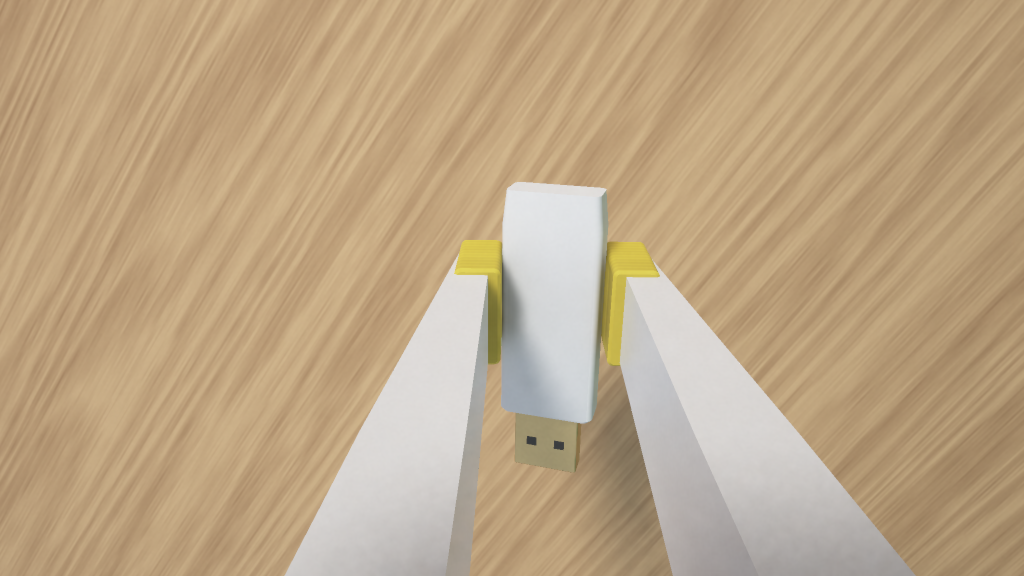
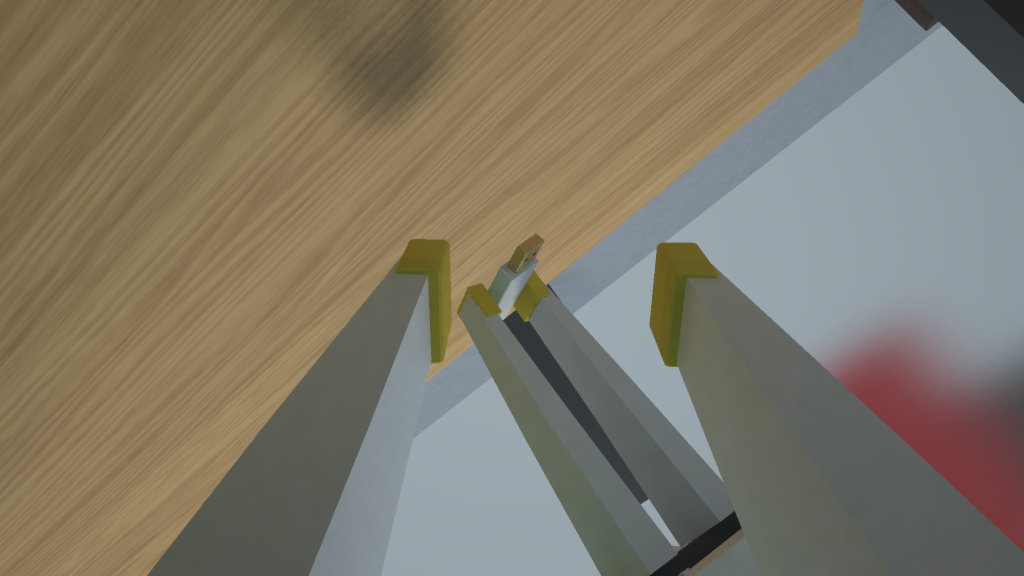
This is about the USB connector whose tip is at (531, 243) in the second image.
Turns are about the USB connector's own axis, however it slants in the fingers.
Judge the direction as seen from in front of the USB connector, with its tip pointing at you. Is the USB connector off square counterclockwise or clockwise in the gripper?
Counterclockwise
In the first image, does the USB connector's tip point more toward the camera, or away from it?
Away
